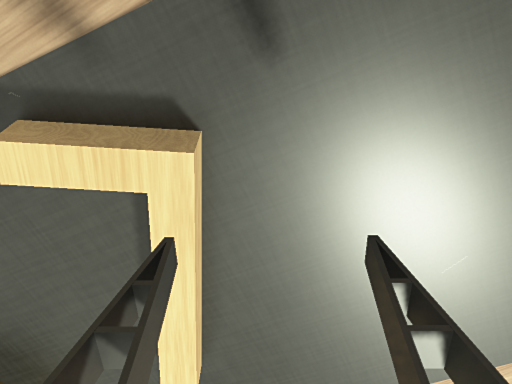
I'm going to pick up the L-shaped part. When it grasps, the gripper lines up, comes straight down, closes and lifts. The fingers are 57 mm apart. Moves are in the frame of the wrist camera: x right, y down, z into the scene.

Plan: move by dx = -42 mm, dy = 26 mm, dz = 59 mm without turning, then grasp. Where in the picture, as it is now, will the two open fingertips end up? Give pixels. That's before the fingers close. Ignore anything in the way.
(103, 293) and (234, 292)

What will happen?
The fingers miss it, and close on air.

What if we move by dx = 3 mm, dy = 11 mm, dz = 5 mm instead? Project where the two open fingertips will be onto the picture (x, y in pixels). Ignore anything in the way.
(188, 282) and (371, 280)

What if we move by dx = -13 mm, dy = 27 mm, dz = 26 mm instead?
(152, 316) and (312, 315)

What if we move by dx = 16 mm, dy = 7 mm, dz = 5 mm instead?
(231, 269) and (415, 268)

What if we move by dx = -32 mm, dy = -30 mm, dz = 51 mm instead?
(118, 162) and (256, 160)

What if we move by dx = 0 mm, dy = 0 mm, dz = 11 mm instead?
(182, 246) and (357, 244)

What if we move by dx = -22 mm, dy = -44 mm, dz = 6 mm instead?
(110, 109) and (291, 106)

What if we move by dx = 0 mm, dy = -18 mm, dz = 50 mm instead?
(197, 190) and (336, 188)

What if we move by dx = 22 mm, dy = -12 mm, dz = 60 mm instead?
(252, 204) and (384, 202)
